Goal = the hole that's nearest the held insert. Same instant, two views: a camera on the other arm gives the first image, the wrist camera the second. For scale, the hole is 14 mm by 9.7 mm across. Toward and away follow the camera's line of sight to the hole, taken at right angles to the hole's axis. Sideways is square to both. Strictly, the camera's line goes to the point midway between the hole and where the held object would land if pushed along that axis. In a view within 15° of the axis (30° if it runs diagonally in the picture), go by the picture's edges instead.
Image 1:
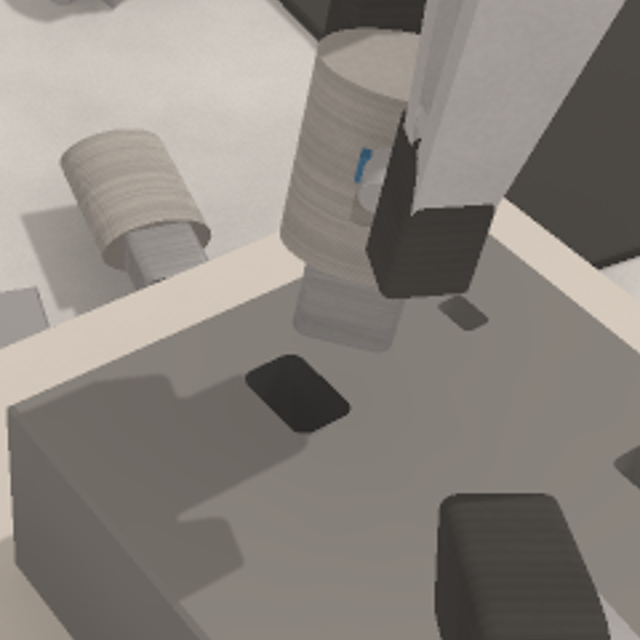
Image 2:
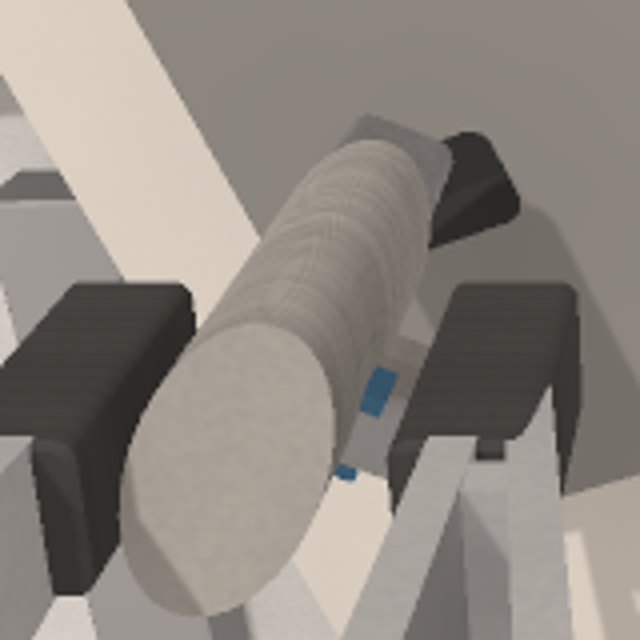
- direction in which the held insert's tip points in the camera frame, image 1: [-0.11, 0.65, 0.75]

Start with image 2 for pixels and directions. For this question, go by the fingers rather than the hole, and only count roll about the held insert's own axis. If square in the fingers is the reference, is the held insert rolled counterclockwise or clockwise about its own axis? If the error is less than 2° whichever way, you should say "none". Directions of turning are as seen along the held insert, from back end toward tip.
clockwise
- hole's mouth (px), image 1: (297, 393)
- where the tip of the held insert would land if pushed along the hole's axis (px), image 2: (429, 137)
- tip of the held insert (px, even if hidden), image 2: (383, 193)
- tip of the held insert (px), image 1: (344, 320)

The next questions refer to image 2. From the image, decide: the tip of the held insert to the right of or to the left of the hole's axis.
left

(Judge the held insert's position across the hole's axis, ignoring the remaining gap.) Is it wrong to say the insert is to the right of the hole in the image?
Yes

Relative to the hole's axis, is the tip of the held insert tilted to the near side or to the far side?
far side
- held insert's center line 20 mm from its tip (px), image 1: (372, 215)
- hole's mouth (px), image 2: (440, 194)

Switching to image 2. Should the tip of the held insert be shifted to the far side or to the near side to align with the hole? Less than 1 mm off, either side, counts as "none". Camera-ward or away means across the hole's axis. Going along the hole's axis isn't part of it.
far side

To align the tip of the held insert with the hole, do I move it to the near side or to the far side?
far side
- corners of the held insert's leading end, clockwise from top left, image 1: (303, 285), (396, 307), (387, 355), (291, 333)
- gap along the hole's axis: 12.1 mm

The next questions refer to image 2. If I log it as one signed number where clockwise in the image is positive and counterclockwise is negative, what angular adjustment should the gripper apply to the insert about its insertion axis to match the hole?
43.4°
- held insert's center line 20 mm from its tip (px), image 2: (324, 298)
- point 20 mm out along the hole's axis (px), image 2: (362, 297)

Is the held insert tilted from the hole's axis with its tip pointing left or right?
left

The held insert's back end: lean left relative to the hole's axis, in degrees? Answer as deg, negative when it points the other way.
-4.7
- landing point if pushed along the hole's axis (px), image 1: (336, 385)
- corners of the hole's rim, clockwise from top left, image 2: (352, 172), (482, 125), (529, 215), (399, 260)
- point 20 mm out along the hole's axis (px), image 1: (309, 282)

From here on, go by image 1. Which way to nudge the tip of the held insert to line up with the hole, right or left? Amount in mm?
left, 5.2 mm
